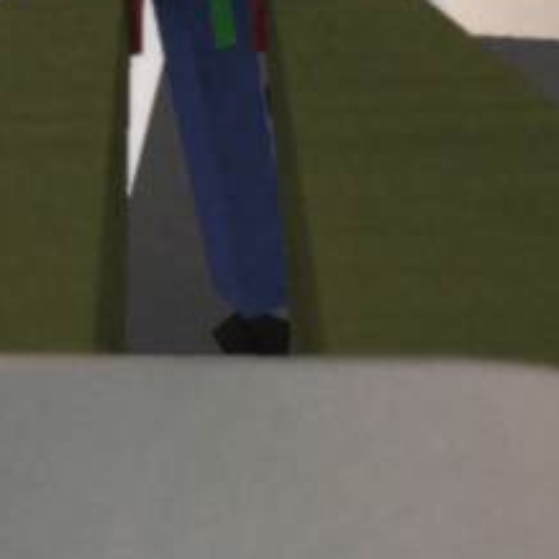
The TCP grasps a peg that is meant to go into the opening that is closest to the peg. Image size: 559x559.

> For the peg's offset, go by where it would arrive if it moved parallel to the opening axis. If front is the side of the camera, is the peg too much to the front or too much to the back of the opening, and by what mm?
Too much to the back, 1 mm.
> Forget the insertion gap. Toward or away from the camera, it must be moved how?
Toward the camera
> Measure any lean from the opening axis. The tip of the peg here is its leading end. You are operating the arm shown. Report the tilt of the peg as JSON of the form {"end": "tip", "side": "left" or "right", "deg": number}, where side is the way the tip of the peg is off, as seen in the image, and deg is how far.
{"end": "tip", "side": "right", "deg": 7}
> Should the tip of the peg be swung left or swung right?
It should be swung left.
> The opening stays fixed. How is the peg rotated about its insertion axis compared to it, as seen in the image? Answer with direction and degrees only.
counterclockwise 9 degrees
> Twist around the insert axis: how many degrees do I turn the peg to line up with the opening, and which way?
9°, clockwise
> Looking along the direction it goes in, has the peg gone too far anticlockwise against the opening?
Yes
